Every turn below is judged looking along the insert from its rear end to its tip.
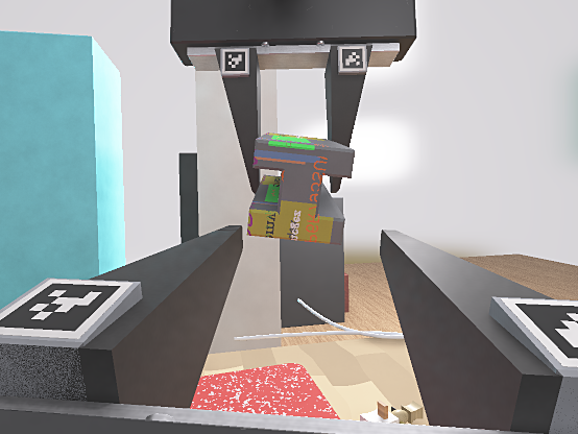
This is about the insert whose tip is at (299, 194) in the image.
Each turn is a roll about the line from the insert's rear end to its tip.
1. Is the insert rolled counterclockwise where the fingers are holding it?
Yes
